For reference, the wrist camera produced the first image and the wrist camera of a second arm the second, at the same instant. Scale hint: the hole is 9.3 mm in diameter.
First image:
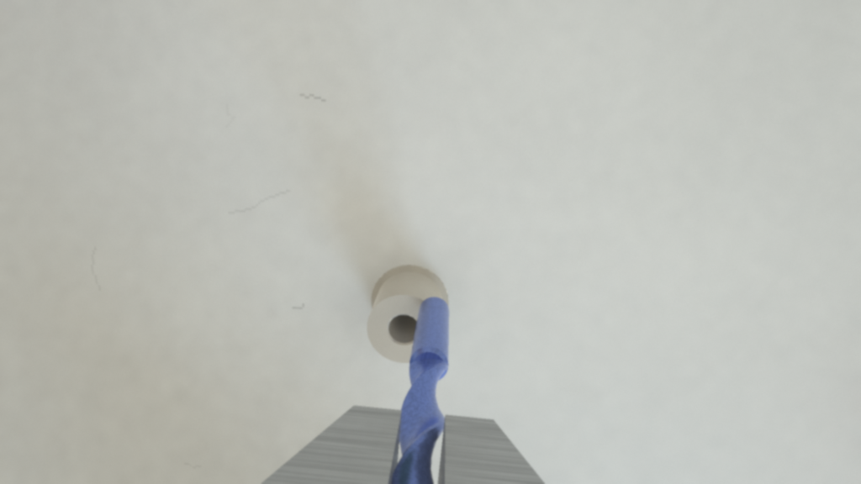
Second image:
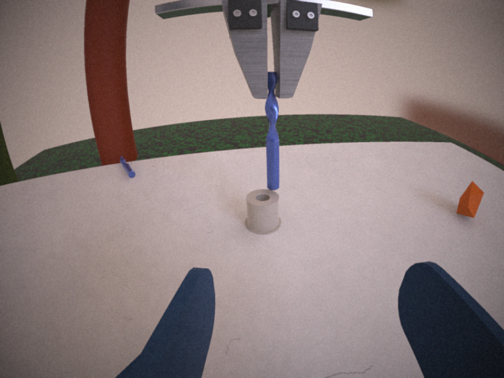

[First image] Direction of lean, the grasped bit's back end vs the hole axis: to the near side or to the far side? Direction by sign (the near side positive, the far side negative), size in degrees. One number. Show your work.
Leading end at (434, 310)
50 mm back along its center line: (425, 403)
If it were straight, that would be at (424, 416)
The difference has a component of 12.0 px to the near side
At about 4.6 px/mm, that's 12.0 / 4.6 = 2.6 mm
Its back end leans asin(2.6 / 50) = 3° that way, so its leading end points to the far side
So: +3
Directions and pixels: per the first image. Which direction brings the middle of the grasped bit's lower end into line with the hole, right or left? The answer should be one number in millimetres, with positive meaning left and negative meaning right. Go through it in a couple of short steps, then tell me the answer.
Leading end at (434, 310), hole at (403, 329)
Gap along the axis ≈ 1.7 mm
Pushed straight in, it lands at (434, 307)
Its miss has a component of 26.8 px right
Scale that way ≈ 3.42 px/mm
Offset = 26.8 / 3.42 = 7.8 mm
So: +7.8
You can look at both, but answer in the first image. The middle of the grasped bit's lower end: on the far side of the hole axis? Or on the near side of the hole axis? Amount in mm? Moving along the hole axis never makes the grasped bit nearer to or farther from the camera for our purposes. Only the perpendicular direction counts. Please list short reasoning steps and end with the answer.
The first image: leading end at (434, 310), hole at (403, 329)
The second image: leading end at (273, 188), hole at (262, 197)
Let g be the gap along the axis, d the offset away from the first image's camera, and s the offset to the right in the first image
s ≈ 7.8 mm
In the first image it looks -7.2 mm out along the axis: 0.44 g + 0.9 d - 0.05 s = -7.2
In the second image it looks 6.0 mm out along the axis: 0.86 g - 0.51 d + 0.03 s = 6.0
Solving: g = 1.7 mm, d = -8.4 mm
So: near side, 8.4 mm
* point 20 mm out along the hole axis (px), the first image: (396, 364)
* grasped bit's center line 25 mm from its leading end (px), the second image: (272, 153)
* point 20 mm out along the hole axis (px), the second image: (262, 169)
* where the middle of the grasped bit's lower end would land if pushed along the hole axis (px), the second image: (273, 190)
